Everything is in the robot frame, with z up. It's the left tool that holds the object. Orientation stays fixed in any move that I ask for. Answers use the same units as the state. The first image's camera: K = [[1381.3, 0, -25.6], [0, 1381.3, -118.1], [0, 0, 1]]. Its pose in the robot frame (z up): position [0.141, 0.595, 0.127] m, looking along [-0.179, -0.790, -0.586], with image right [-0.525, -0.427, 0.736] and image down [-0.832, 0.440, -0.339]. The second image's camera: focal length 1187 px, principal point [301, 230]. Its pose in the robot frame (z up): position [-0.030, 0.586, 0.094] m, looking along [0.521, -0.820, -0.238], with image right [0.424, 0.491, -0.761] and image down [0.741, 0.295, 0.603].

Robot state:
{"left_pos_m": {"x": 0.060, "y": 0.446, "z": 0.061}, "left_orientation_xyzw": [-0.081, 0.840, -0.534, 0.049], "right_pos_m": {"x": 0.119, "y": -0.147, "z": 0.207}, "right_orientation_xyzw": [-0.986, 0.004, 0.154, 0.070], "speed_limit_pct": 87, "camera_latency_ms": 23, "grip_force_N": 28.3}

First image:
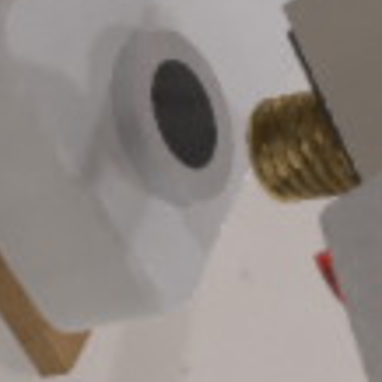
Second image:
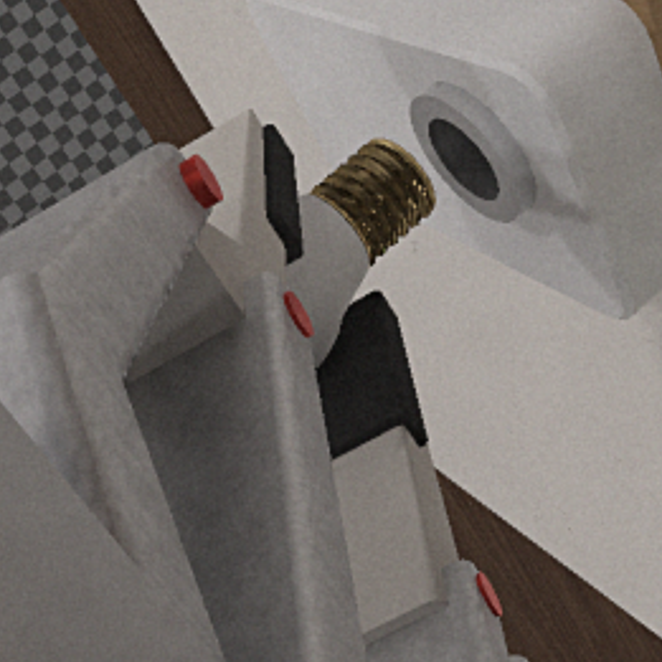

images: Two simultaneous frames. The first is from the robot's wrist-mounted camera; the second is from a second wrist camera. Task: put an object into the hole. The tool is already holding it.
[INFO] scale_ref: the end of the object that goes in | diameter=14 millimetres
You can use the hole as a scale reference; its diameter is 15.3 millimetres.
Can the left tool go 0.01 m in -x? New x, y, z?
{"x": 0.050, "y": 0.446, "z": 0.061}
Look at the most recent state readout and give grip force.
28.3 N
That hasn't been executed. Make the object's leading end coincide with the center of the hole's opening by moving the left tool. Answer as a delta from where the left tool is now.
{"x": 0.007, "y": -0.003, "z": -0.011}
